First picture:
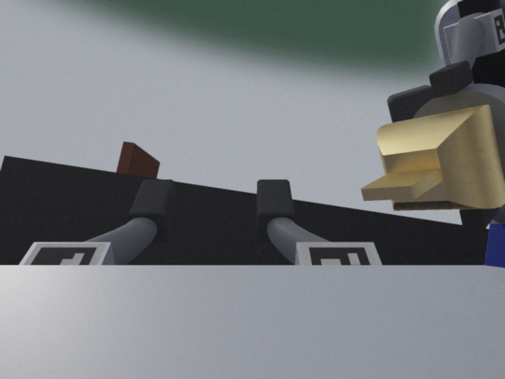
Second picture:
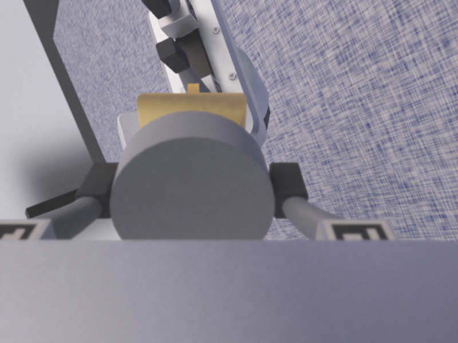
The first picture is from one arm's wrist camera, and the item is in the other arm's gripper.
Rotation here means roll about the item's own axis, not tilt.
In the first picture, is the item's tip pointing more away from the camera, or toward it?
toward
